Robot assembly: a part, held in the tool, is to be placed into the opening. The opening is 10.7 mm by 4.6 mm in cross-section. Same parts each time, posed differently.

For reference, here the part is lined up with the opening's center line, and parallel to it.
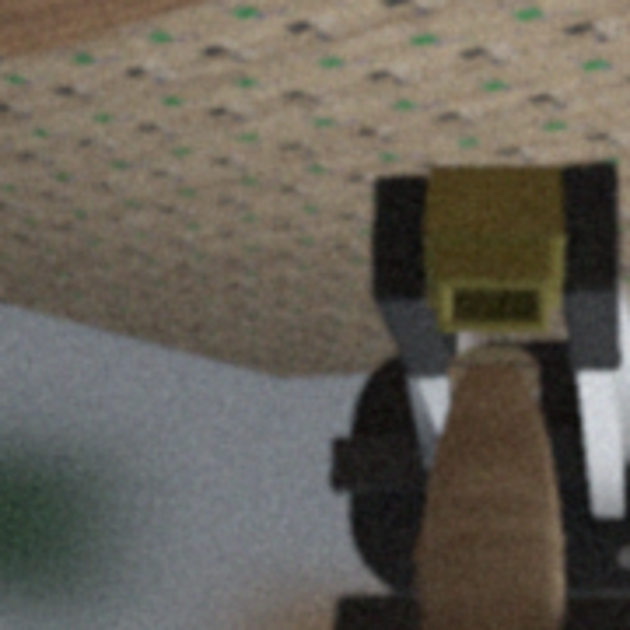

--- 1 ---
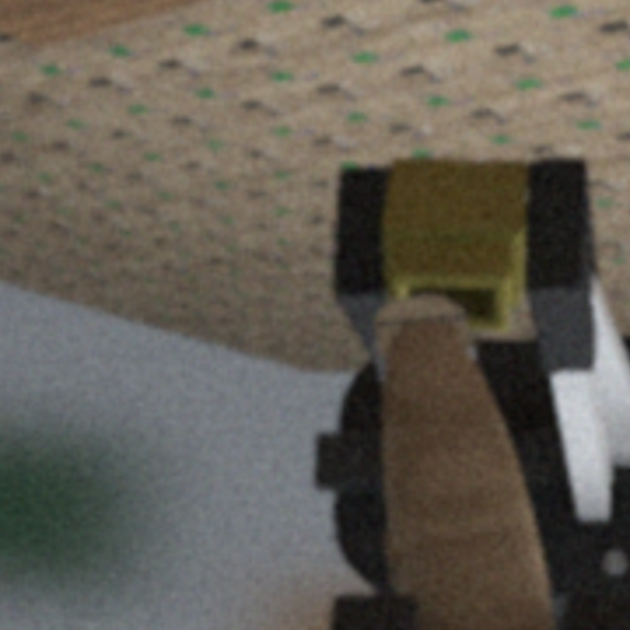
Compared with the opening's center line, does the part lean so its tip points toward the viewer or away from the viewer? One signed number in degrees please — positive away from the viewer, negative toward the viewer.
-9
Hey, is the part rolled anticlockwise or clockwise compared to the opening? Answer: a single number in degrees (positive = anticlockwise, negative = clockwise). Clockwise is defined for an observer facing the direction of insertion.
-3
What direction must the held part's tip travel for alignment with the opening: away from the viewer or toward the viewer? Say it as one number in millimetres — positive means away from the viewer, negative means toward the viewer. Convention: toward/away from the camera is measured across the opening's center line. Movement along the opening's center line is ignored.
5
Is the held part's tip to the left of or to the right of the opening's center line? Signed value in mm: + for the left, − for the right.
4
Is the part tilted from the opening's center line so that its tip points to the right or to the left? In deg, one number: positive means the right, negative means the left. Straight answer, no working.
-14
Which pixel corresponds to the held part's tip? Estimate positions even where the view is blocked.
(414, 304)
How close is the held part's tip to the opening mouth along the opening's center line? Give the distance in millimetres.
8 mm

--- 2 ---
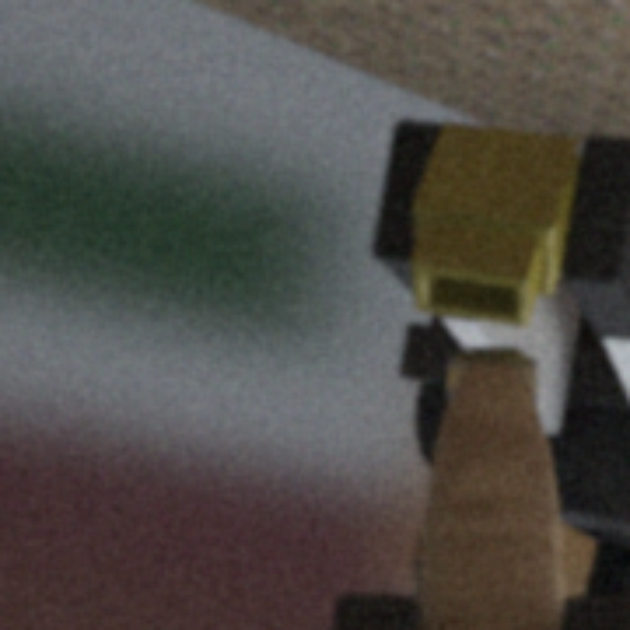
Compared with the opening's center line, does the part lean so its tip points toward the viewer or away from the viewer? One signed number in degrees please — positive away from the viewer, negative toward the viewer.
12
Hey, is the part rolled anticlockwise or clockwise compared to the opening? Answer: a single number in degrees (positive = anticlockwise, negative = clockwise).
0
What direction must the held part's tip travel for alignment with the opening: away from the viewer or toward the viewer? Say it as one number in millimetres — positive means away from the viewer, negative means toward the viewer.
-2
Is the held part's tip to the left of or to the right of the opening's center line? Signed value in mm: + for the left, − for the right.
-5
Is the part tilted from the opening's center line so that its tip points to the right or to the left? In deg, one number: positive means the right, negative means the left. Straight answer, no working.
-10
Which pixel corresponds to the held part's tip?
(493, 354)
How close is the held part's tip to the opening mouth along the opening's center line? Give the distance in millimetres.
6 mm

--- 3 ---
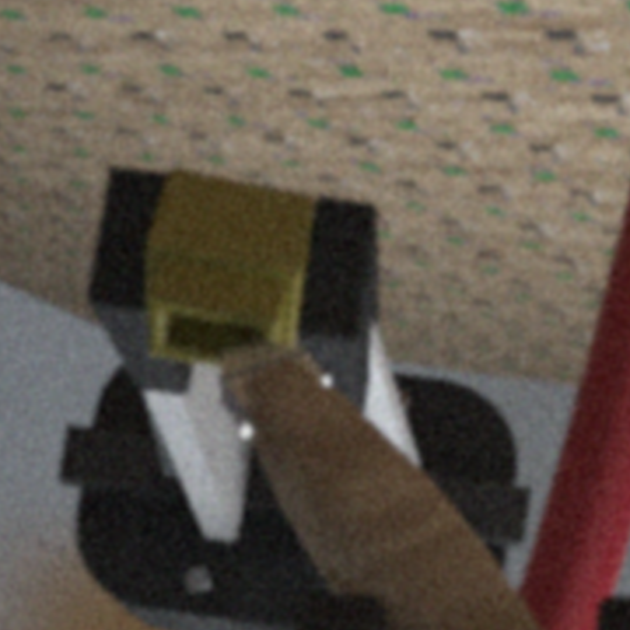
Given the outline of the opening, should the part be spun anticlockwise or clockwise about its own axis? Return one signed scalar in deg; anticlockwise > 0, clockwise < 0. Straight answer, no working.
-6
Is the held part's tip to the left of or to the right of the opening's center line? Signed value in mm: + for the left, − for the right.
-4
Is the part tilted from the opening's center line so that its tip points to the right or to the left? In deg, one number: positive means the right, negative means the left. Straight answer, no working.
-35
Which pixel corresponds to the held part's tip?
(245, 353)
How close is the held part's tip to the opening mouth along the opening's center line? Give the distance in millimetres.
2 mm

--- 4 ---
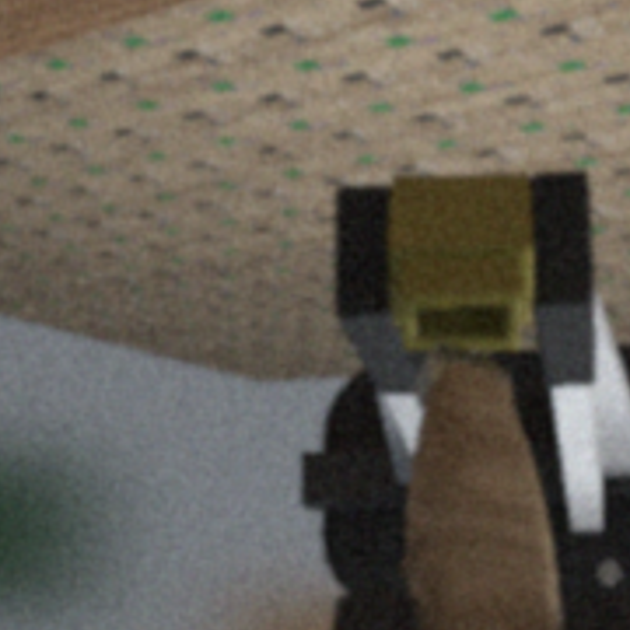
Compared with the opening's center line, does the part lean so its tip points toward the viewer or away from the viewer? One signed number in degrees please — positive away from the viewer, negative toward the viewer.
0
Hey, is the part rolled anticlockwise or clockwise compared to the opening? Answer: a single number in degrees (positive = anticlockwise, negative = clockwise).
-24
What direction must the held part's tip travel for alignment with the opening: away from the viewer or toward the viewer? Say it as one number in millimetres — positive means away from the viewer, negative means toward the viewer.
-3
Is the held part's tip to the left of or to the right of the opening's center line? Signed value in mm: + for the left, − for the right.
0
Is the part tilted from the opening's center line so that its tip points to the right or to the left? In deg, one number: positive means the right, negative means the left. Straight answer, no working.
-4
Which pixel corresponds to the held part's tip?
(460, 356)
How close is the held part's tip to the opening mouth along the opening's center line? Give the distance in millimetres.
2 mm

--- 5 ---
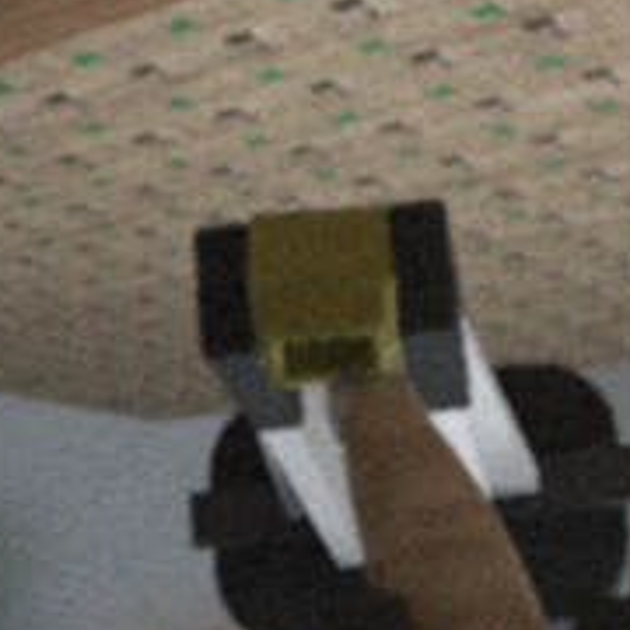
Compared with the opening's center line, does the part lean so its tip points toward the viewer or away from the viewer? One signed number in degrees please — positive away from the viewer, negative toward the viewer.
2
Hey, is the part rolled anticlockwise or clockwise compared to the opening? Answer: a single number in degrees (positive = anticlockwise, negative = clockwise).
-9
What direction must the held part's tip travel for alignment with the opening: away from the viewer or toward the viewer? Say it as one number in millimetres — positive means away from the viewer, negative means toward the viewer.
-2
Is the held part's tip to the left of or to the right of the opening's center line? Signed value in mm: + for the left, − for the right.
-4
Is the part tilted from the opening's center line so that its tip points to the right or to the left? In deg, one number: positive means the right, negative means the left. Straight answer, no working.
-12
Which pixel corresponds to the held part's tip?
(362, 381)
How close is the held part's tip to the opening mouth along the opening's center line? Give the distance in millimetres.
1 mm

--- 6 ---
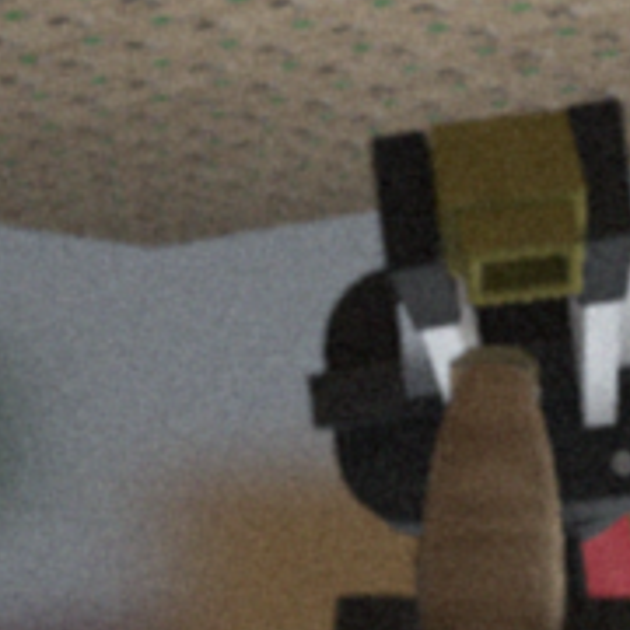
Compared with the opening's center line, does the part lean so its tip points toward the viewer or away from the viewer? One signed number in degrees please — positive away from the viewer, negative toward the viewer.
8
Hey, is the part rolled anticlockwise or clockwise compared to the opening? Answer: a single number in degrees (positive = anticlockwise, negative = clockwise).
-2
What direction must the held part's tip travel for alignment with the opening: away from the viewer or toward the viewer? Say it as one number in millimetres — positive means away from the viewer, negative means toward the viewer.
-2
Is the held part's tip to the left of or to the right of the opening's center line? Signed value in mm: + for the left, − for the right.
5
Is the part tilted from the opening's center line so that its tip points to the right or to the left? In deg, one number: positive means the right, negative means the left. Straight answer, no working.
7
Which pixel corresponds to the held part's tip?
(493, 354)
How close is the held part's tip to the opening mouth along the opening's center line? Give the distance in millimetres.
10 mm

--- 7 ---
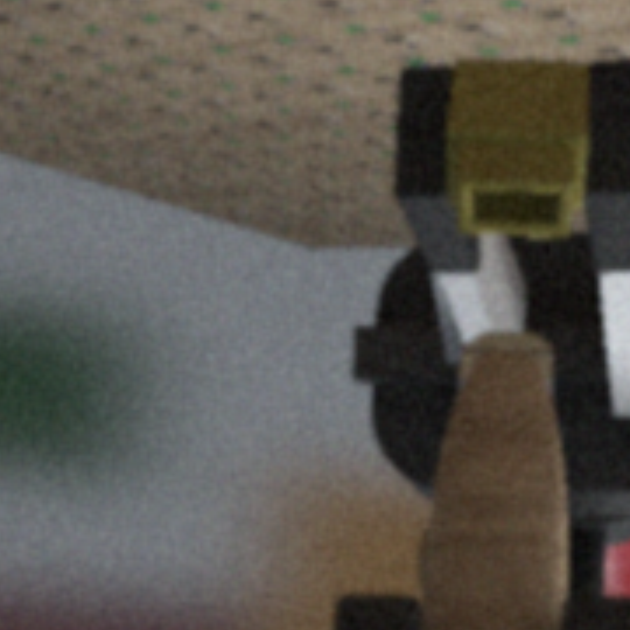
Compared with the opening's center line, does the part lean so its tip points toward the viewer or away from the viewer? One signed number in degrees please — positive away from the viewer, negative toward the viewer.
2
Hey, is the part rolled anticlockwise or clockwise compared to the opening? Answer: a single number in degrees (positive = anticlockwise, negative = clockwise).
1
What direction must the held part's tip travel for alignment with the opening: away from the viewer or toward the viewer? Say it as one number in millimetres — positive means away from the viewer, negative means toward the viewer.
-3
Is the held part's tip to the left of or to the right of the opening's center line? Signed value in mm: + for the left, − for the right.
0
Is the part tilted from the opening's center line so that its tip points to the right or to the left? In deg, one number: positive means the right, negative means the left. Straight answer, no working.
0
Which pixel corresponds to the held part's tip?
(508, 339)
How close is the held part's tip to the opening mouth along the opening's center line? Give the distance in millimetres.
19 mm
